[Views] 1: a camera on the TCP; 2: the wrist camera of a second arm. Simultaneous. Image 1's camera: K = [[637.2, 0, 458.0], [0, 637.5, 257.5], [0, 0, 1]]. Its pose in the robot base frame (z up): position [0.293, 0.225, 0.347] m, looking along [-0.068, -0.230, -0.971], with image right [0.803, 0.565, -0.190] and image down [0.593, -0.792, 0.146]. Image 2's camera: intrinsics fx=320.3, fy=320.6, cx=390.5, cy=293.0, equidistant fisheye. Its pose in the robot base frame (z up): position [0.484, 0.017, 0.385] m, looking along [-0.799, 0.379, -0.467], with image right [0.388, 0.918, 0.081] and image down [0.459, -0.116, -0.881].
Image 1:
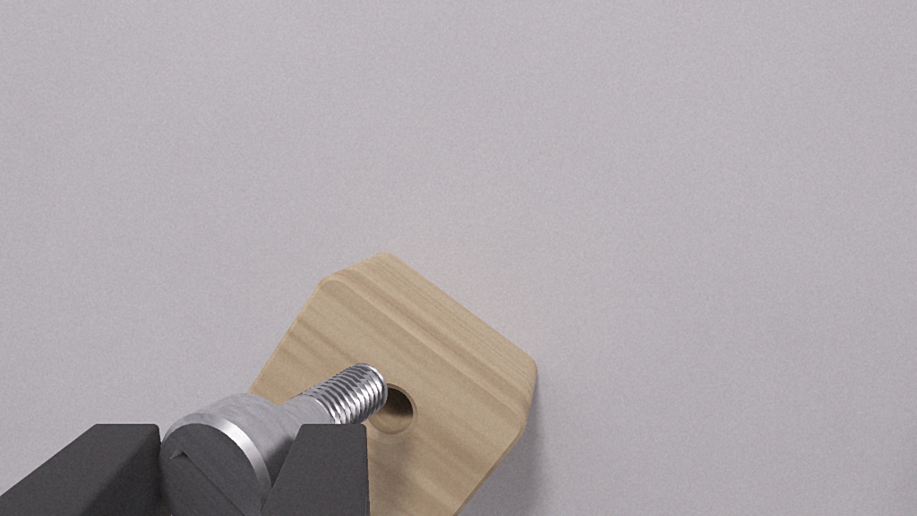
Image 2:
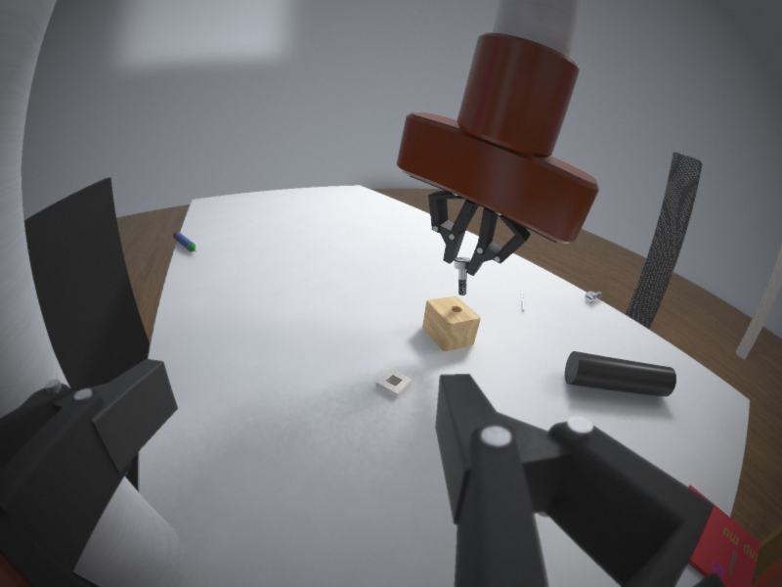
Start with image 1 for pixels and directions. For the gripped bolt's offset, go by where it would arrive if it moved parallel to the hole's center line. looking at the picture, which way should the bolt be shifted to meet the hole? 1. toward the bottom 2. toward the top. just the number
1
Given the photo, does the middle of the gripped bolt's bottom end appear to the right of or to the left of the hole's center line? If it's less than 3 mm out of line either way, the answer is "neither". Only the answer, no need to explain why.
neither
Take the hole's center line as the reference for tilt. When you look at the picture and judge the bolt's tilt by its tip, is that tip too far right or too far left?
The tip is too far right.
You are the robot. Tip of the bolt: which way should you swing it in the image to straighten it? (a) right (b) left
b
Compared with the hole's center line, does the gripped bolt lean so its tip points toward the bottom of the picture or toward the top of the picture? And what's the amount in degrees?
Down, 1 degree
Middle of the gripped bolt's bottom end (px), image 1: (365, 388)
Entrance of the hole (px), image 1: (387, 413)
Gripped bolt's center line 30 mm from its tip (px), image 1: (222, 477)
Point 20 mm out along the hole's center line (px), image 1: (344, 469)
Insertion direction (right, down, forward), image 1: [0.19, -0.15, 0.97]
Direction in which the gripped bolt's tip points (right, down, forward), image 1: [0.37, -0.13, 0.92]
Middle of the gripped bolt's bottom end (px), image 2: (462, 294)
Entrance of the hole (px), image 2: (456, 309)
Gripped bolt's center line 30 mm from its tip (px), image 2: (462, 261)
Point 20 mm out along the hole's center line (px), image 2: (460, 288)
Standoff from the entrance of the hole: 11.4 mm
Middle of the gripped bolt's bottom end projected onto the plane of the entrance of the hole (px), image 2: (460, 305)
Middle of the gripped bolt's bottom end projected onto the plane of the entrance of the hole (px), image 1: (388, 364)
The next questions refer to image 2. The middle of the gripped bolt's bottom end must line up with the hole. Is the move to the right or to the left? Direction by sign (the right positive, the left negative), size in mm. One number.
-2.6
